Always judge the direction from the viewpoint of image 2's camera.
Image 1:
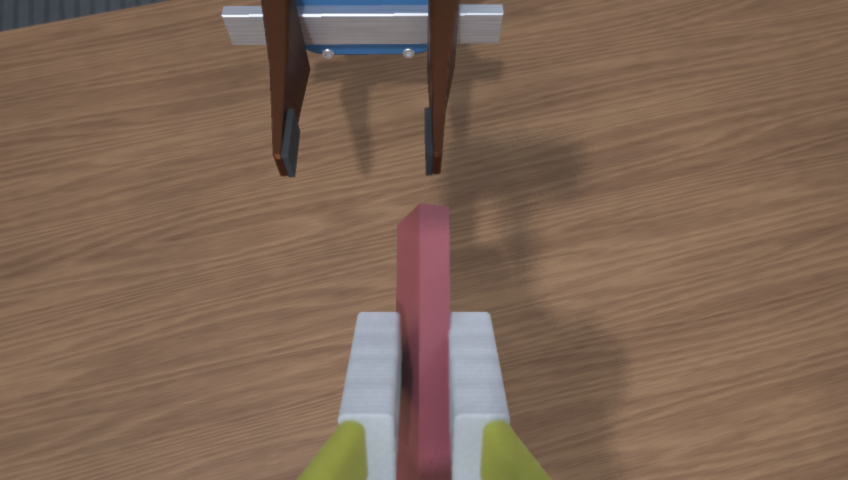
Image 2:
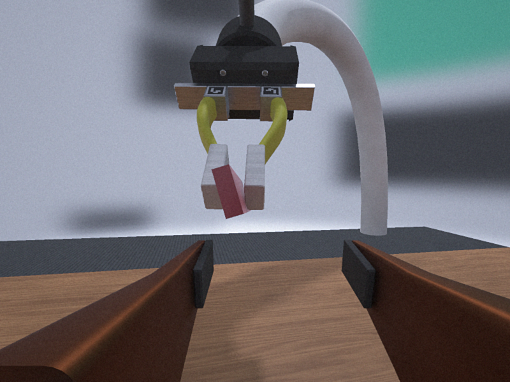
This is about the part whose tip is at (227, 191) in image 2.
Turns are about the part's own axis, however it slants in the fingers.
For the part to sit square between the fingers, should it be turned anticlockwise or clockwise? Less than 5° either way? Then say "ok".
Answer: Clockwise

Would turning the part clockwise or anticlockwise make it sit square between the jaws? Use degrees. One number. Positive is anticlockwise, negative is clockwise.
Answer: -18
